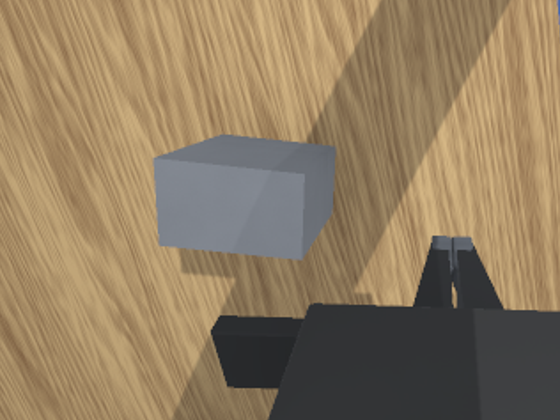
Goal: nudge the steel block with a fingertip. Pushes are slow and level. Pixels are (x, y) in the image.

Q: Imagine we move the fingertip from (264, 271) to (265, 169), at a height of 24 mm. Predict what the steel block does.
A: It slides along with almost no turn.
